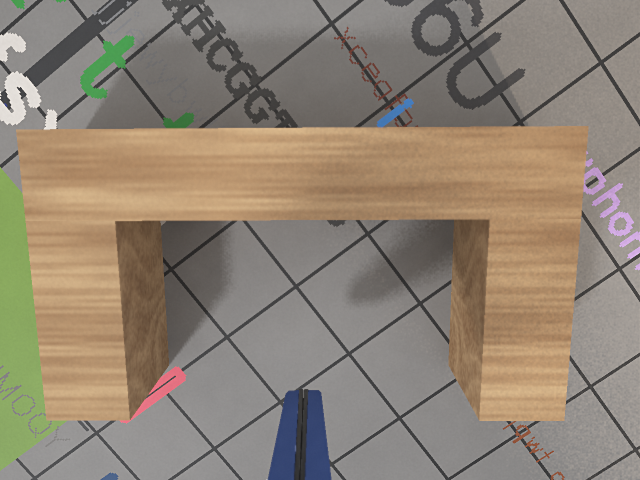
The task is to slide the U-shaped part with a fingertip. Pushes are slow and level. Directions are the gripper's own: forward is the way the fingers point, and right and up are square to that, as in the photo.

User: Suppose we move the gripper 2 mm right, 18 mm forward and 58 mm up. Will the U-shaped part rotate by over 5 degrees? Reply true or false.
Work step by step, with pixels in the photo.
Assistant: The push goes from [304, 396] to [303, 128].
In the photo, it goes mostly up.
The center of mass is at [304, 230]. Projected to the push's height, it's at [303, 236].
The push's line passes through the center of mass.
Pushing up, through the center of mass, slides it with almost no turn.
Answer: false
